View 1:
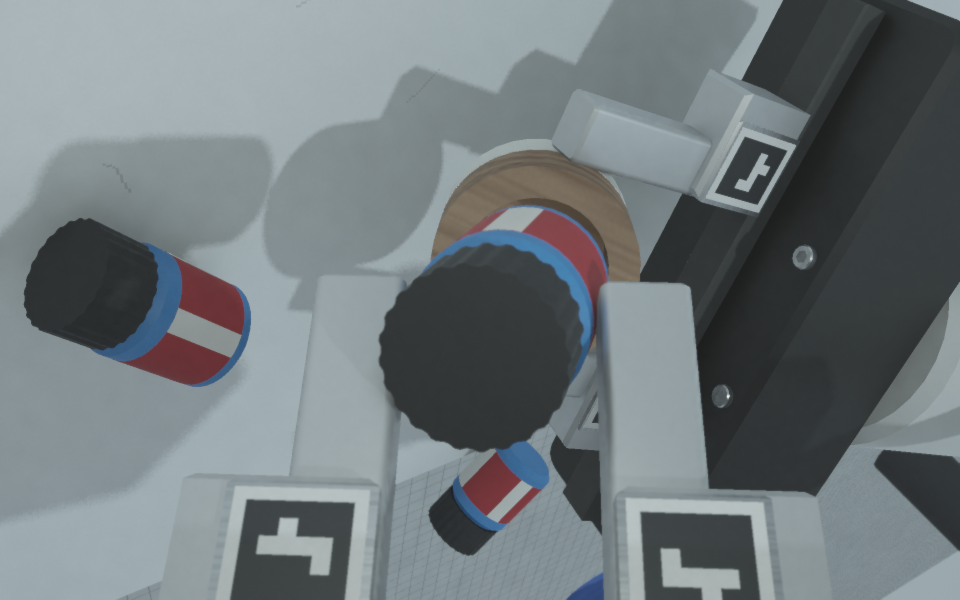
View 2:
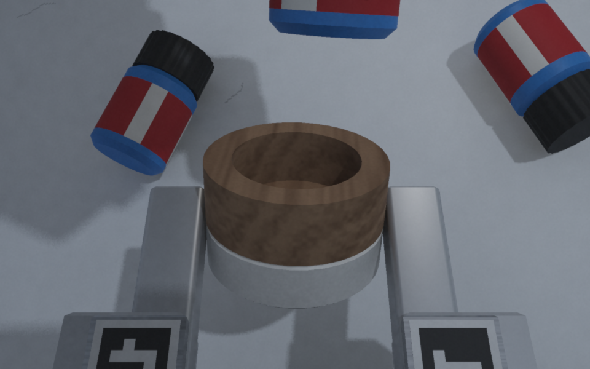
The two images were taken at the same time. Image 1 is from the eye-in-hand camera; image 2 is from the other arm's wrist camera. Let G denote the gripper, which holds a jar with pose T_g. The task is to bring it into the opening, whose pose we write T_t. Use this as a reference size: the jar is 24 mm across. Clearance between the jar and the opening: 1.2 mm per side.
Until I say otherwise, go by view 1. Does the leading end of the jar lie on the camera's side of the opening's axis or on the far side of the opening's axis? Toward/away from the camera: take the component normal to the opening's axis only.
Camera's side
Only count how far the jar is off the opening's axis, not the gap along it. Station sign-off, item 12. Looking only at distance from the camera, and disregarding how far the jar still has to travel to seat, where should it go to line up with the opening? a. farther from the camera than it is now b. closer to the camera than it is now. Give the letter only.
a
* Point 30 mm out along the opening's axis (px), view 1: [535, 334]
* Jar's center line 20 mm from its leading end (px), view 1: [506, 314]
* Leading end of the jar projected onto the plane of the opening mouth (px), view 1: [531, 233]
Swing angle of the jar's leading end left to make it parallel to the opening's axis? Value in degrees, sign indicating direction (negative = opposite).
10
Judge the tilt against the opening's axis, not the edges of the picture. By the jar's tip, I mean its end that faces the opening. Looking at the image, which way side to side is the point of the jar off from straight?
Right
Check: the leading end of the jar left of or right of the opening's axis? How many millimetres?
1 mm left
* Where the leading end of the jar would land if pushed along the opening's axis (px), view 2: [324, 151]
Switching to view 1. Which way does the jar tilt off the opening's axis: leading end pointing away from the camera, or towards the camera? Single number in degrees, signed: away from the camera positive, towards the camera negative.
6
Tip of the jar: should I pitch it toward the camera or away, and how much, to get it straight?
Toward, 6°
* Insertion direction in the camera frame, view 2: [-0.03, 0.88, 0.47]
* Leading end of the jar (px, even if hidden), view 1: [531, 280]
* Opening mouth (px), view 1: [535, 269]
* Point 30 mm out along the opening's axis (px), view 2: [301, 6]
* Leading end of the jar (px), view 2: [331, 35]
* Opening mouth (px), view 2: [296, 157]
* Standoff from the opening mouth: 24 mm
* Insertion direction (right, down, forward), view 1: [0.05, -0.36, 0.93]
